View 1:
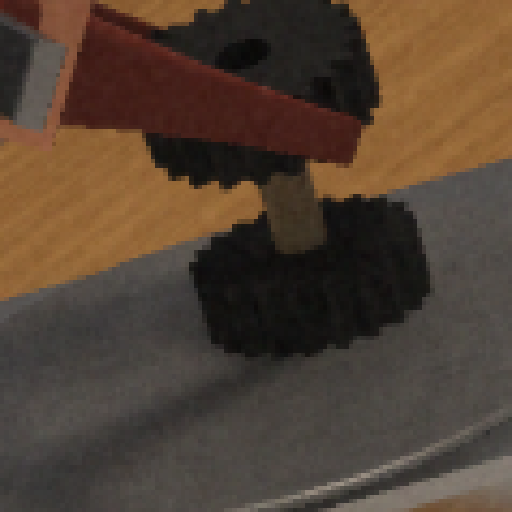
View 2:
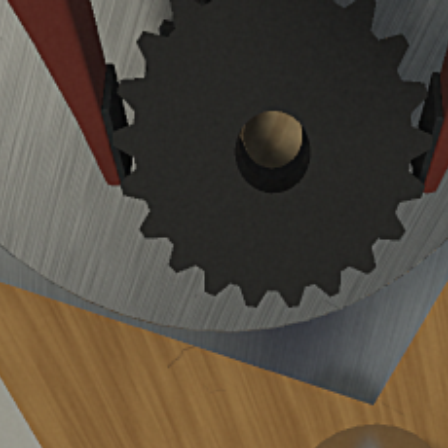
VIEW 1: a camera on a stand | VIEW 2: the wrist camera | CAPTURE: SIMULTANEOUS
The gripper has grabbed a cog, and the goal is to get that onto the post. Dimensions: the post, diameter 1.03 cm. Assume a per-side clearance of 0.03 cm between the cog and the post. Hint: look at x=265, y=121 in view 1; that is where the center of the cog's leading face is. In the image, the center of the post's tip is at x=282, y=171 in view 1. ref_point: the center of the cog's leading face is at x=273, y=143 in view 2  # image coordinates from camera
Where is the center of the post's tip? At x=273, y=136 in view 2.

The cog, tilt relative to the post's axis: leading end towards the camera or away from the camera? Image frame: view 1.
Away
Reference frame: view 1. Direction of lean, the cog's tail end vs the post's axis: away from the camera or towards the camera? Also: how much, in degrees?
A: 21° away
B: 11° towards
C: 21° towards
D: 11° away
B
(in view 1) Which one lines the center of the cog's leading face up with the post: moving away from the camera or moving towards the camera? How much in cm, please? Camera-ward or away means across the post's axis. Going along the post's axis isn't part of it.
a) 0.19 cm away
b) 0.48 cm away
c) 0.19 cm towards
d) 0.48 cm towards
a
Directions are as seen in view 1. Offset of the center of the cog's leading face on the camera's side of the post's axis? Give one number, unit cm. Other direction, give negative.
0.19
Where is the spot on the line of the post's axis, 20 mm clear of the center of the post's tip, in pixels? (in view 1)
x=253, y=68
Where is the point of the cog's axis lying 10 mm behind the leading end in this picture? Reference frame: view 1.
x=249, y=74
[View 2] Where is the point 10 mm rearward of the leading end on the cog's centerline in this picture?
x=272, y=150
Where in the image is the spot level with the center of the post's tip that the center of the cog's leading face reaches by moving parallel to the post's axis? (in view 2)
x=264, y=129
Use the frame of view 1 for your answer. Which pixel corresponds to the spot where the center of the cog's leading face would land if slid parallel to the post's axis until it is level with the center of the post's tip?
x=280, y=175
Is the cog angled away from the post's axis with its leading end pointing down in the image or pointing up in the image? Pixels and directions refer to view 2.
Down
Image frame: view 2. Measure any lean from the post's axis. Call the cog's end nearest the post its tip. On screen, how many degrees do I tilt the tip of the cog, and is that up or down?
8°, up
